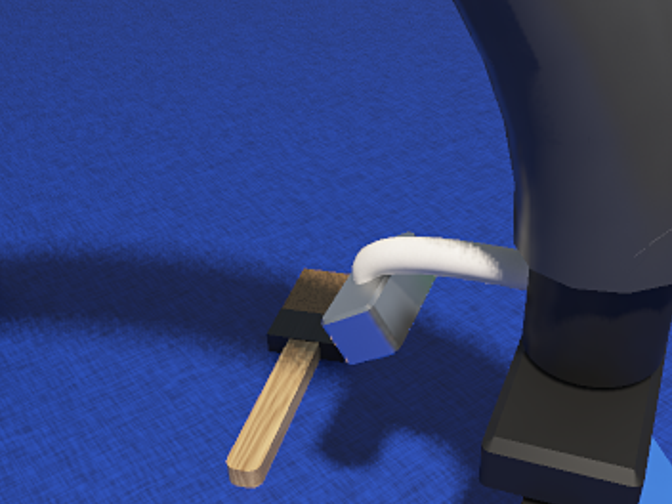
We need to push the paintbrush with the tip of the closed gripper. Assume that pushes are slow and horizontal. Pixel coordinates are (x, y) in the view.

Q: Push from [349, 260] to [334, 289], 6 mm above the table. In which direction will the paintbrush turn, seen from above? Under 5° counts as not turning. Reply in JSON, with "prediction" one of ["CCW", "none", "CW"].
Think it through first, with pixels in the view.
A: In the view, it goes mostly down.
The center of mass is at [305, 347].
The push's line passes through the center of mass.
Pushing down, through the center of mass, slides it with almost no turn.
Answer: {"prediction": "none"}
